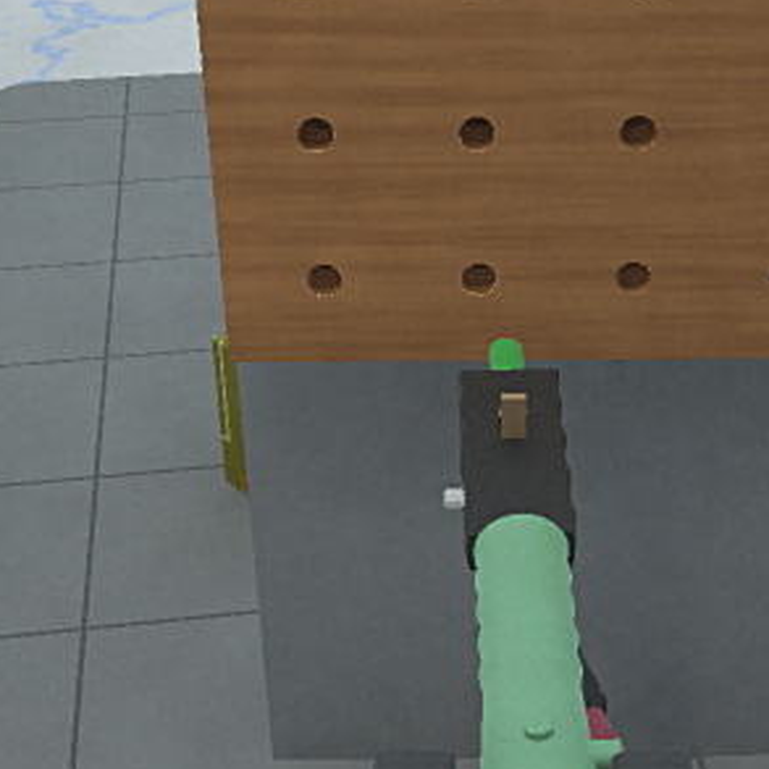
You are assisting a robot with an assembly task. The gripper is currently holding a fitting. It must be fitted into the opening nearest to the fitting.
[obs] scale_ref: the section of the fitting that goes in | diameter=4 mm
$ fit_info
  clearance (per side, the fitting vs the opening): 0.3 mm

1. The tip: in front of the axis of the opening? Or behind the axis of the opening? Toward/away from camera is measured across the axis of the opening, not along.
In front
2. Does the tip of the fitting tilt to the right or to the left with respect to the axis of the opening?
Left
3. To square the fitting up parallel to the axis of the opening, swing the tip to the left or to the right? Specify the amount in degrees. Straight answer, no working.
Right, 2.0 deg
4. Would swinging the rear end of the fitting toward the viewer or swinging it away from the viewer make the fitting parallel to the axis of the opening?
Toward
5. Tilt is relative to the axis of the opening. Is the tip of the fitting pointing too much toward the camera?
Yes
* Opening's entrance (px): [479, 279]
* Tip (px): [505, 351]
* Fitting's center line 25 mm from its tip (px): [515, 474]
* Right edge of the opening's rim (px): [496, 279]
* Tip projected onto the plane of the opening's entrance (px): [504, 265]
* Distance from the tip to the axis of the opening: 4.0 mm
